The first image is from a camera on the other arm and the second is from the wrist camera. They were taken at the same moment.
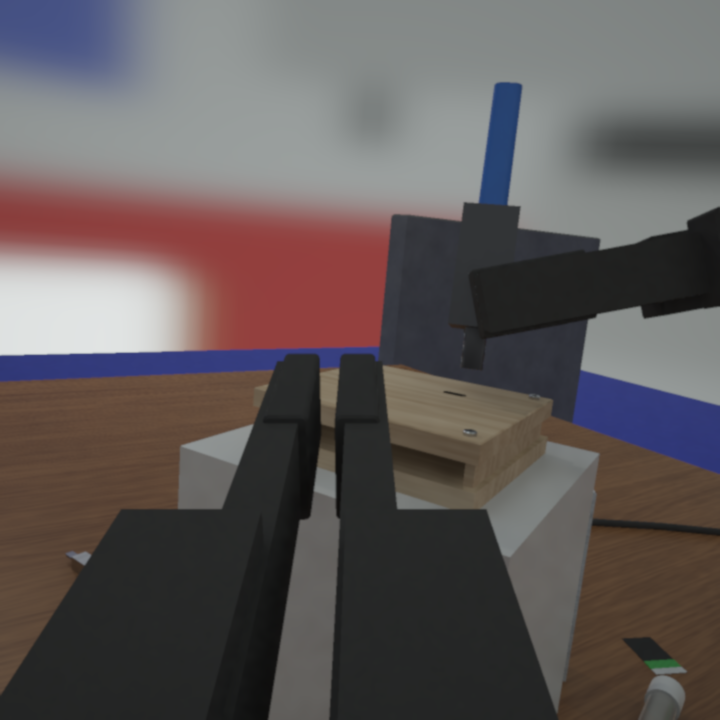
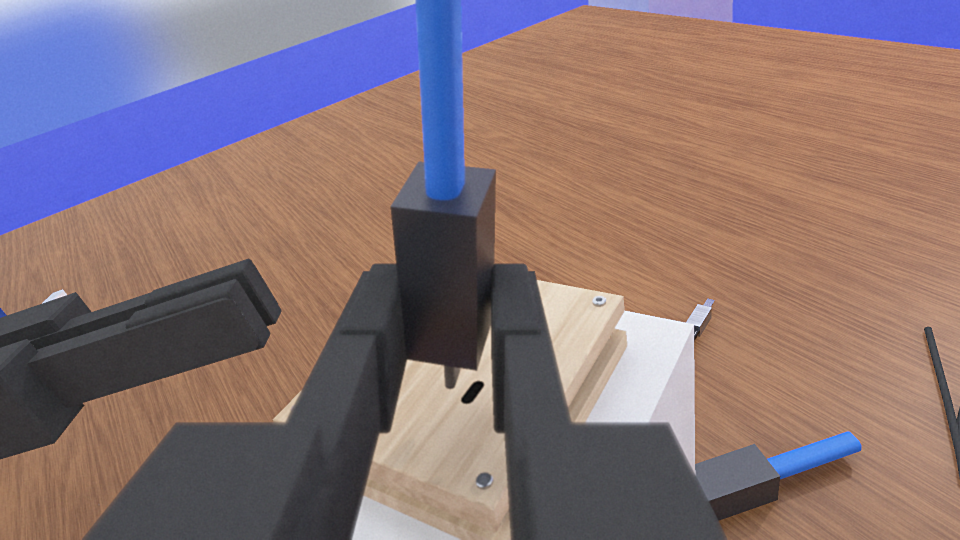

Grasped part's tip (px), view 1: (471, 369)
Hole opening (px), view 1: (454, 393)
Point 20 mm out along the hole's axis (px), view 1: (461, 339)
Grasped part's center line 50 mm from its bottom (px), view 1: (489, 229)
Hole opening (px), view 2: (472, 392)
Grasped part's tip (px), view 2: (452, 378)
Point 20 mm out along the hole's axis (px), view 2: (457, 337)
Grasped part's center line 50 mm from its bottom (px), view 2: (446, 214)
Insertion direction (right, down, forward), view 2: [0.19, 0.81, 0.56]
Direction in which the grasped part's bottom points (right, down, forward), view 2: [0.00, 0.80, 0.60]
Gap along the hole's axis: 0.0102 m
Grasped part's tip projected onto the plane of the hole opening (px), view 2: (460, 405)
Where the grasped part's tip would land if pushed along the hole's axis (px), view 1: (468, 397)
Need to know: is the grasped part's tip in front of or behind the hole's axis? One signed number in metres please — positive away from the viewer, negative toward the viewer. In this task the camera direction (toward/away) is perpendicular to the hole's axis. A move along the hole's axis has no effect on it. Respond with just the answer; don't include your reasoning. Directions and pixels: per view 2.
-0.0036
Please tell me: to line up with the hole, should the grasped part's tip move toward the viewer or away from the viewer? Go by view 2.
Away
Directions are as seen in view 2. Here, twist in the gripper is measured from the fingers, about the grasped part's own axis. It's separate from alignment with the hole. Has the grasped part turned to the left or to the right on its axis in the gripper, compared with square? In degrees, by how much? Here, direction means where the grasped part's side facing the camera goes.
Left, 12°
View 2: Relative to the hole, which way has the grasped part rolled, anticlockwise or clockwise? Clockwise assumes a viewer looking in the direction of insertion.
Anticlockwise
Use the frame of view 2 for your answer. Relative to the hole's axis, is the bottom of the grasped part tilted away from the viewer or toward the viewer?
Away
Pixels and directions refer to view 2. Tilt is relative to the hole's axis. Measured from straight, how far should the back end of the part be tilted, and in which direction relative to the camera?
5°, away from the camera
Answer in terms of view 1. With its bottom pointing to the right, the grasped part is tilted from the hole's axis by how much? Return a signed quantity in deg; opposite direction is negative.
-1
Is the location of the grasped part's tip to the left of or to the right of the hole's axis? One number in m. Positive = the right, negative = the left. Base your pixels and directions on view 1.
0.0048
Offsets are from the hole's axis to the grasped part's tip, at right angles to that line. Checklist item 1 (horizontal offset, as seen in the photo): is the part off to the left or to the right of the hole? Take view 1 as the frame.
Right
